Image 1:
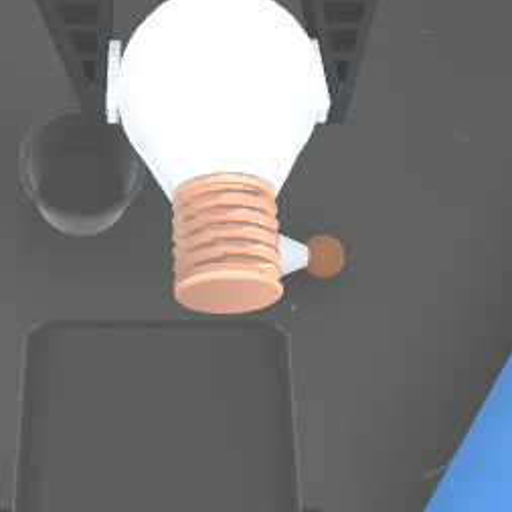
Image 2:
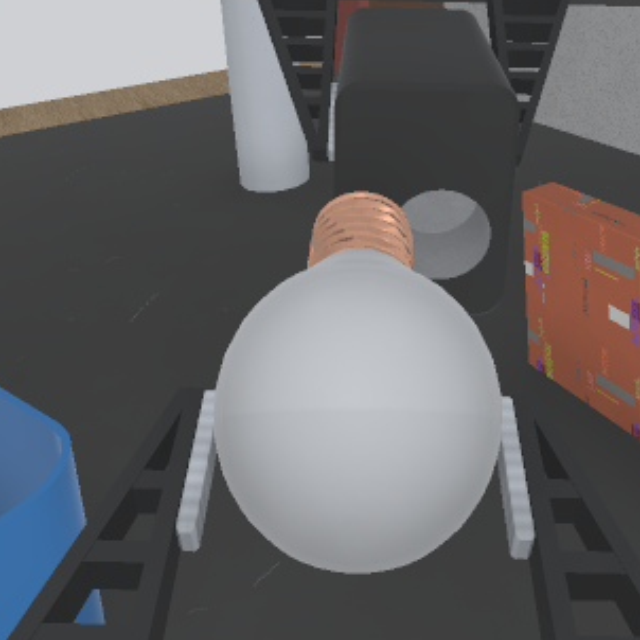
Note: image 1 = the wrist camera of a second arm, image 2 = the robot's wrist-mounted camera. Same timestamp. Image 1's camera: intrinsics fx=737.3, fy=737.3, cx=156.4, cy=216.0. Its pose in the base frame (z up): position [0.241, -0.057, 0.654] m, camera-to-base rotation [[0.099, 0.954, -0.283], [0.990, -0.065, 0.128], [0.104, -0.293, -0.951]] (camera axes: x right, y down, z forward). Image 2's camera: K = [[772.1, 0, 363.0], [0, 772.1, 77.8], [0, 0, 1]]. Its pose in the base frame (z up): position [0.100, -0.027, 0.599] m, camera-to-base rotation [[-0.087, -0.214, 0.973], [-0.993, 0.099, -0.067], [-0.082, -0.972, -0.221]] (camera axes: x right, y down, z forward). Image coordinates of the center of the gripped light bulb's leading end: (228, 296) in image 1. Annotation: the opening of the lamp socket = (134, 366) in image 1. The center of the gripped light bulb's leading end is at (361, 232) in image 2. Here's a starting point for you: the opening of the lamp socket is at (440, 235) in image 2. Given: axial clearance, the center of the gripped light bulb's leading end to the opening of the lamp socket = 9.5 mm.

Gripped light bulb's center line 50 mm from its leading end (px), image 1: (215, 37)
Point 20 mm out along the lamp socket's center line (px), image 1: (135, 244)
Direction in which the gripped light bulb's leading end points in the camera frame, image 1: [0.01, 0.89, -0.45]
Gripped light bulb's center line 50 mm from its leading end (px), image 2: (356, 490)
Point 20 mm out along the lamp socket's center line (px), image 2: (450, 299)
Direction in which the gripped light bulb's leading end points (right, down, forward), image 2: [0.01, -0.38, 0.93]
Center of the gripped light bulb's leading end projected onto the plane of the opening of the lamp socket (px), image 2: (362, 205)
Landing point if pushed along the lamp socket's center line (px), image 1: (231, 359)
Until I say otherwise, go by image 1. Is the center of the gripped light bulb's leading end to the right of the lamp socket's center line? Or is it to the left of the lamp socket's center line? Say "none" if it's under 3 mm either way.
Right
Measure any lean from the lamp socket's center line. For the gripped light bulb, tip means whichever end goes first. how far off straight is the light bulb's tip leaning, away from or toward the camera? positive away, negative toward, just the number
-4.0°
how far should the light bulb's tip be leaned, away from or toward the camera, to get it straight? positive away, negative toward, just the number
+4.0°
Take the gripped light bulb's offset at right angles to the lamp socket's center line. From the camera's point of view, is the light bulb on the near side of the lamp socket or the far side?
The near side.
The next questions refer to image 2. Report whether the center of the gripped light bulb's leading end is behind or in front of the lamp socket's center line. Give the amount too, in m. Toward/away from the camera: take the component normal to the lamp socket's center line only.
In front, 0.007 m
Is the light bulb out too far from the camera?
No
